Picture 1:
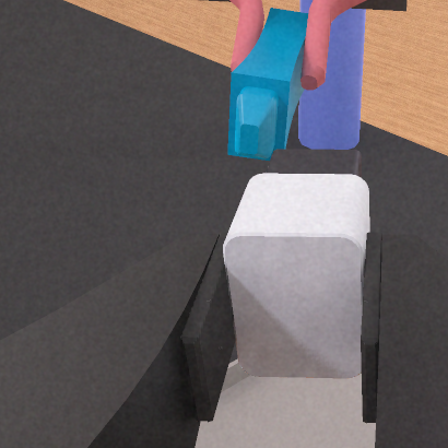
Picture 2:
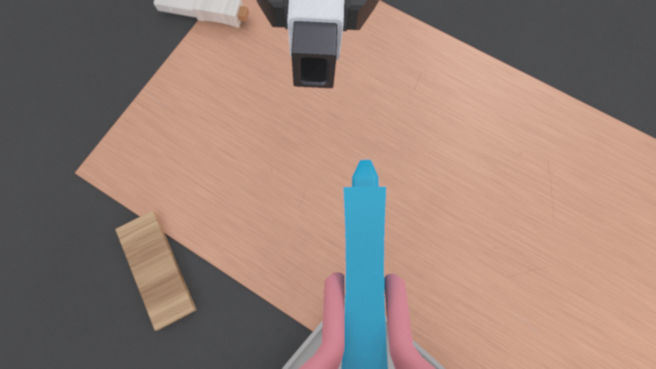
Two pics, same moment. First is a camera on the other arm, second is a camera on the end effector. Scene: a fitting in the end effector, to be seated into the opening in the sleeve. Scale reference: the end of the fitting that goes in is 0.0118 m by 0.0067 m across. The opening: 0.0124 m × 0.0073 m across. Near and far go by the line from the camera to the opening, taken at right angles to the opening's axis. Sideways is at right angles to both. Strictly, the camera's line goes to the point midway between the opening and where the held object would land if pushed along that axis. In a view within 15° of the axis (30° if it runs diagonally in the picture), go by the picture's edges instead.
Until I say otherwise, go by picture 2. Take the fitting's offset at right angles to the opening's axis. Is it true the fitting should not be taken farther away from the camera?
Yes

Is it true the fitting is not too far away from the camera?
No

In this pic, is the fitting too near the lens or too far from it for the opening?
Too far

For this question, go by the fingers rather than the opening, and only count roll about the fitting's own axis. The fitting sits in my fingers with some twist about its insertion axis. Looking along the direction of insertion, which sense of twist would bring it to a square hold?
Clockwise

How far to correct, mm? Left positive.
14.6 mm

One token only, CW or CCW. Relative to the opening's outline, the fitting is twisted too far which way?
CCW
